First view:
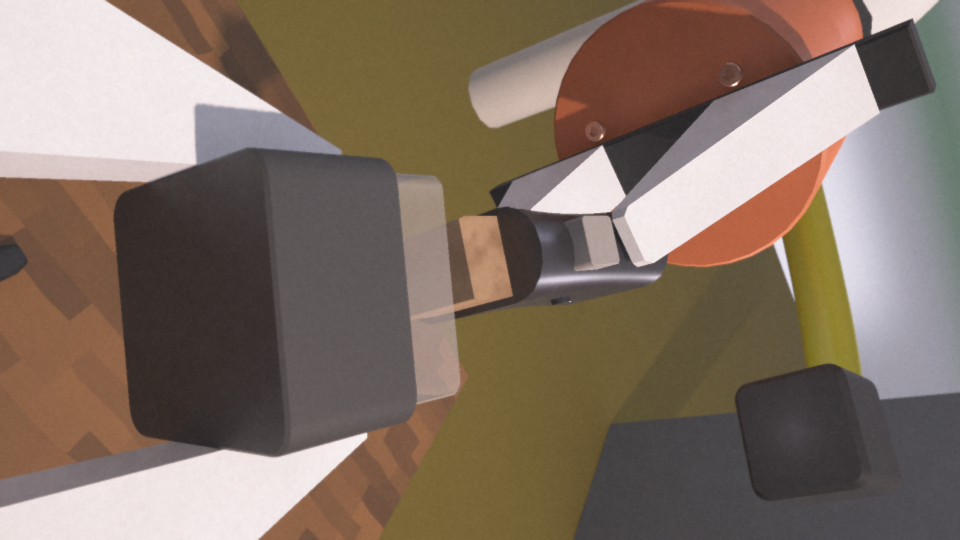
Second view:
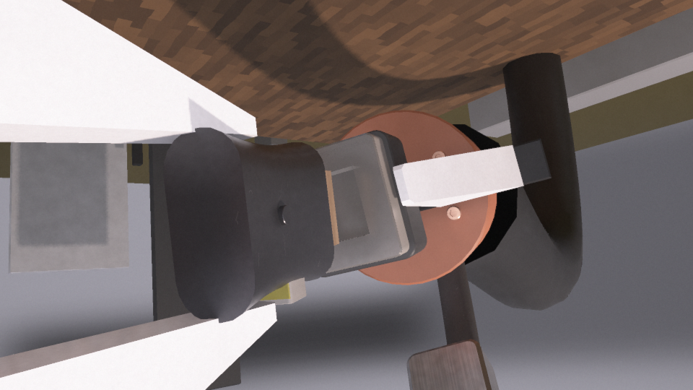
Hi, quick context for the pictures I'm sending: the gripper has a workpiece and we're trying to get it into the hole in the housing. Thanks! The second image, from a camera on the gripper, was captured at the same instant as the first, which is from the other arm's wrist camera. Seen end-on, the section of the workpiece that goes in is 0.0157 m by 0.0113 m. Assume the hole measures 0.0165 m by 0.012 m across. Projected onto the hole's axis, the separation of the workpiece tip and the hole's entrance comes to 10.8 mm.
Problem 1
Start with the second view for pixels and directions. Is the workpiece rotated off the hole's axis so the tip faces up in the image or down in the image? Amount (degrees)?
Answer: 1° up

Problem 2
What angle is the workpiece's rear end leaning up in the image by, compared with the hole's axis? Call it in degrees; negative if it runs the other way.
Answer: -1

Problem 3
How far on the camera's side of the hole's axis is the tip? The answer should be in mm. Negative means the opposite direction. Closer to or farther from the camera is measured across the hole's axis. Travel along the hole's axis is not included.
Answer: -2.1

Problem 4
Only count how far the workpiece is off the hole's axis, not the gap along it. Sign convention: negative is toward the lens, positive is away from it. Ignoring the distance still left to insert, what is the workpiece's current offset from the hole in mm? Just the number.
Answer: 2.1

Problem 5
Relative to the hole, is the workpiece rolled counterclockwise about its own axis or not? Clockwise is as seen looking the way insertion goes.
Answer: no

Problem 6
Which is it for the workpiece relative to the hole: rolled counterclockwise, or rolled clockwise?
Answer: clockwise

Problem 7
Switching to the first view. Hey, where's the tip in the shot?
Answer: (428, 271)

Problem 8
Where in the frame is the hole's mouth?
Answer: (369, 291)

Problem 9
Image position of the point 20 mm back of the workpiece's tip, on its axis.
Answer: (521, 264)

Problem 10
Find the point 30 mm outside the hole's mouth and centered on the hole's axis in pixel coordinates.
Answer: (518, 278)

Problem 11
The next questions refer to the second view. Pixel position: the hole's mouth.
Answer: (337, 206)

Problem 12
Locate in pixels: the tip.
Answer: (312, 209)

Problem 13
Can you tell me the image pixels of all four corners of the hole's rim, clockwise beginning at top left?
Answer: (306, 179), (352, 165), (369, 234), (323, 245)

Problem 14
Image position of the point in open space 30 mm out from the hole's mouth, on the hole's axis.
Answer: (282, 210)

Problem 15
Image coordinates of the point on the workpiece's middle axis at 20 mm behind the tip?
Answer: (271, 215)

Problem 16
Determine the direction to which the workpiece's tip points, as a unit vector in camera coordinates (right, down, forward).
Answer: [0.32, -0.03, 0.95]

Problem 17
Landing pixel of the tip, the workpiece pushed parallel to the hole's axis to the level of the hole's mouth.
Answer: (329, 208)

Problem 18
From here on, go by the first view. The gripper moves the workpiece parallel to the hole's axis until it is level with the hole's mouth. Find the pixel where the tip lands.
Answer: (367, 275)

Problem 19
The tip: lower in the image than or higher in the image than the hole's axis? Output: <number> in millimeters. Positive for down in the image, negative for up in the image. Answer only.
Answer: -2.1

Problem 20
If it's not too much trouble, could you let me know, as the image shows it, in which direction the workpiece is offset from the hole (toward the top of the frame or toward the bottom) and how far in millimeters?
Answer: Toward the top of the frame, 2.1 mm

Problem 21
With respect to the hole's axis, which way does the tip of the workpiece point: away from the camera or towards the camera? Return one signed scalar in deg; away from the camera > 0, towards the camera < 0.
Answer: 1
